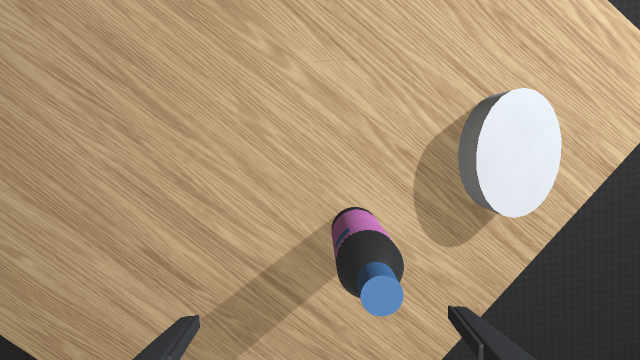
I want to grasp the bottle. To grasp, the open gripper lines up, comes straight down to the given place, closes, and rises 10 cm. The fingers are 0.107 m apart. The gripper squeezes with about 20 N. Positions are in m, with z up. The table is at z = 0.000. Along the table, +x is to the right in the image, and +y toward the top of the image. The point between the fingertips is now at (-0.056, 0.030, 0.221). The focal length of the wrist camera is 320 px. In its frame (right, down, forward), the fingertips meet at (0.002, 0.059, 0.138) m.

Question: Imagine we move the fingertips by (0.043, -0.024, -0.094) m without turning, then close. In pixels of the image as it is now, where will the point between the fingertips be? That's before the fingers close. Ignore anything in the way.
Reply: (379, 276)

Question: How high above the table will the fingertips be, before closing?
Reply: 0.127 m

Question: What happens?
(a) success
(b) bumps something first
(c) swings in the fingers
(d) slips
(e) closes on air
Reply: a
